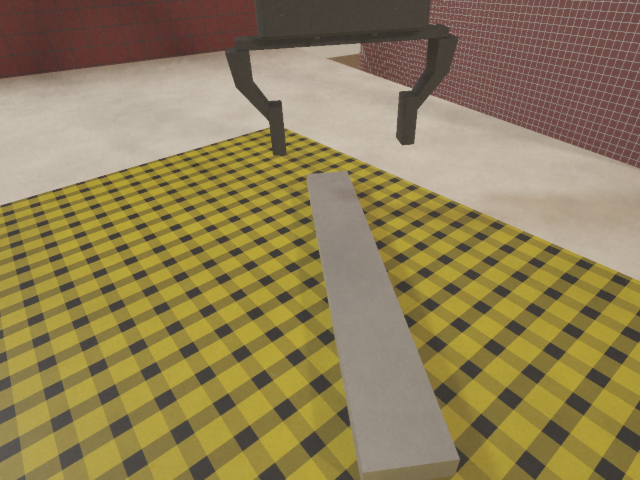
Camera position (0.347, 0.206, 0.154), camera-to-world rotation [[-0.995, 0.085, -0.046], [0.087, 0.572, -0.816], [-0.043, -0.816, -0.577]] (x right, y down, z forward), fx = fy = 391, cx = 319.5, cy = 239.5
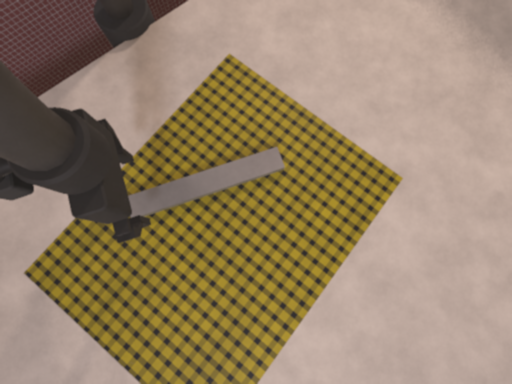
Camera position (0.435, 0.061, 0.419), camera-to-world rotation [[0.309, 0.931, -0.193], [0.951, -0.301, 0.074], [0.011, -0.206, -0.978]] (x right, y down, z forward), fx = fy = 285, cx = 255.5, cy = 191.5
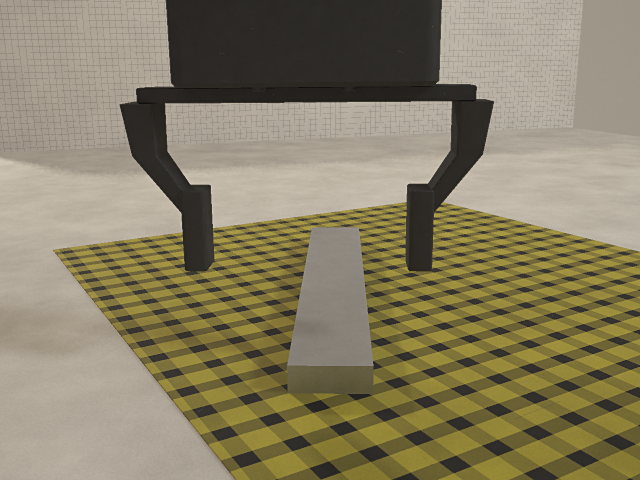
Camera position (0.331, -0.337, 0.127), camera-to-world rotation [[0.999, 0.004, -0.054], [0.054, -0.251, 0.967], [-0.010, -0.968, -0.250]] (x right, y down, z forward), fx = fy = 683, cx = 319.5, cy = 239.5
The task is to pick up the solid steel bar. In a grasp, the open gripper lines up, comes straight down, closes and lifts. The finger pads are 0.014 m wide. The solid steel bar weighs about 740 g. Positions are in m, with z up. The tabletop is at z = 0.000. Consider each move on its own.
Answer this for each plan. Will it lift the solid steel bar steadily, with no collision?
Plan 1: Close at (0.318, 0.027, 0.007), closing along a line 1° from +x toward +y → Yes.
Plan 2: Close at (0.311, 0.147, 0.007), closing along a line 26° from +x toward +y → No.
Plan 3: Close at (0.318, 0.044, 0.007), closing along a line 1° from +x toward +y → Yes.
